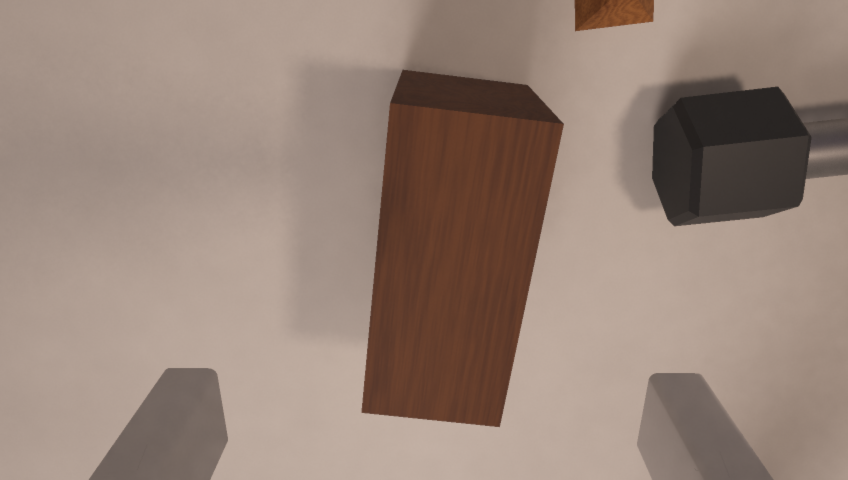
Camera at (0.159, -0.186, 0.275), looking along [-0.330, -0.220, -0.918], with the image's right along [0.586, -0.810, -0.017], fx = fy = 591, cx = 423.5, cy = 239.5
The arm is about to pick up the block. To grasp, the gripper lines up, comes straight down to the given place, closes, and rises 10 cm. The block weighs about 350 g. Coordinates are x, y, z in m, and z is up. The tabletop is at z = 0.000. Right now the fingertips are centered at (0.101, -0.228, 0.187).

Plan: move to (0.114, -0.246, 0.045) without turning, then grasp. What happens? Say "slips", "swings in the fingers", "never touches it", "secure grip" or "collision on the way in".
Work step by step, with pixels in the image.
Open fingertips: (394, 176) and (585, 177)
Their height above the table: 0.045 m
Way in: a finger hits the block at (384, 185).
Answer: collision on the way in

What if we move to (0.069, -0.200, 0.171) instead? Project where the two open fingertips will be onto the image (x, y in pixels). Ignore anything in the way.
(64, 390) and (418, 394)

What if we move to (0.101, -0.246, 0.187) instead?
(307, 451) and (711, 456)

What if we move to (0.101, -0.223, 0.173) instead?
(224, 346) and (599, 350)

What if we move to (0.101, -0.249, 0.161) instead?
(340, 376) and (670, 379)
